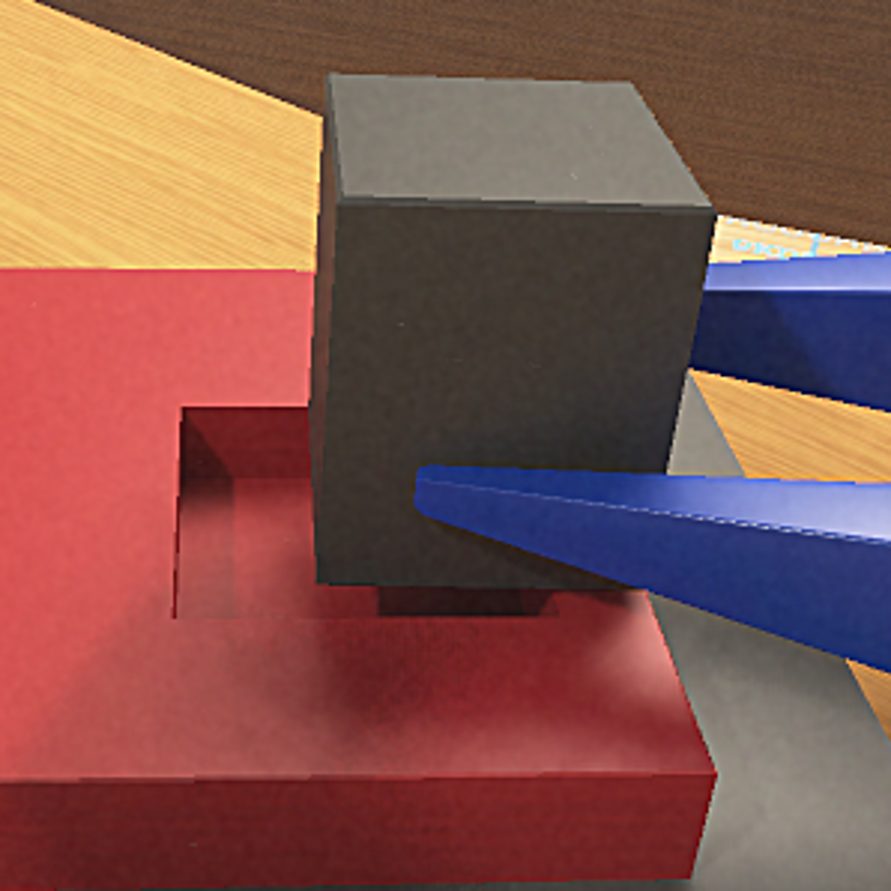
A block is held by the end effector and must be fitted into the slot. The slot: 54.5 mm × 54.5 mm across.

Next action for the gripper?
Shift the block 17 mm left and 3 mm closer to the camera. Then guide it straight in.

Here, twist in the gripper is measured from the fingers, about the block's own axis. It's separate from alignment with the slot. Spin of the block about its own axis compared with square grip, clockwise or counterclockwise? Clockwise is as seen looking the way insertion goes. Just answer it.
Counterclockwise

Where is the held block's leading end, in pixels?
[460, 495]

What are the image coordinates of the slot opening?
[352, 501]

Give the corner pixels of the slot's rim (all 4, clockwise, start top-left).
[180, 406], [495, 407], [560, 616], [172, 619]

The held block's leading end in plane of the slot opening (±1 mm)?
Yes

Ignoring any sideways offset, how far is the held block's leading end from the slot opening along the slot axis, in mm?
1 mm

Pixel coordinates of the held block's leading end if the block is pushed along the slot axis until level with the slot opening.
[460, 498]

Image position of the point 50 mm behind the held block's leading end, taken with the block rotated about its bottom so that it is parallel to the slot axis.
[493, 204]

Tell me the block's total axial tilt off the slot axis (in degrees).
1°
